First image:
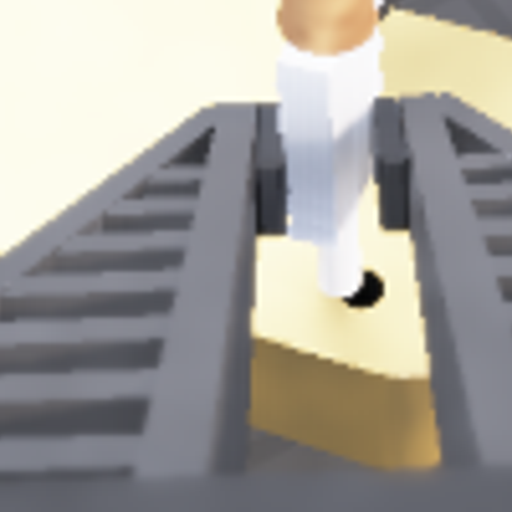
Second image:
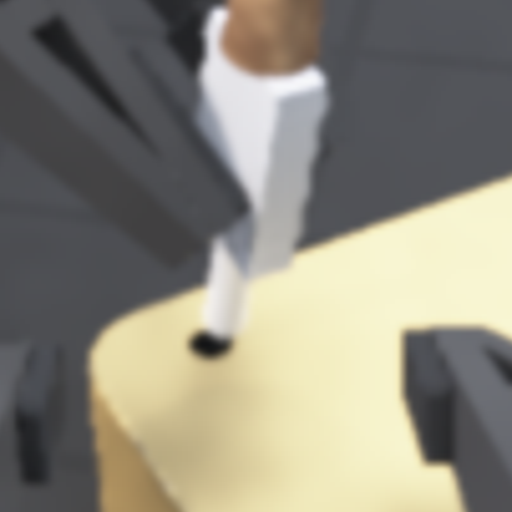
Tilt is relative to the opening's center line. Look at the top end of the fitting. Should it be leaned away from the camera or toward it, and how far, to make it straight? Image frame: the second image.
Away from the camera, 6 degrees
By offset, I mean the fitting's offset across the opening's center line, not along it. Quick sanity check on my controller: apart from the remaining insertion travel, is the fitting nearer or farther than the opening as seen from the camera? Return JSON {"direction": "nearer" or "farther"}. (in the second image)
{"direction": "farther"}
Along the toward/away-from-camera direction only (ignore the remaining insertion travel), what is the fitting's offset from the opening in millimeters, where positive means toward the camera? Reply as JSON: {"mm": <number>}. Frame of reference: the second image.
{"mm": -1.4}
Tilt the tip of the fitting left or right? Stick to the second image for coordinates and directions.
Right
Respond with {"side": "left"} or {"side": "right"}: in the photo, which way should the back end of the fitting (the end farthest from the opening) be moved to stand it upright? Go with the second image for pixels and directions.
{"side": "left"}
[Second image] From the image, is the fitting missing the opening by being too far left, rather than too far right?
No
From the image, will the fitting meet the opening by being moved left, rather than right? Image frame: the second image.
Yes
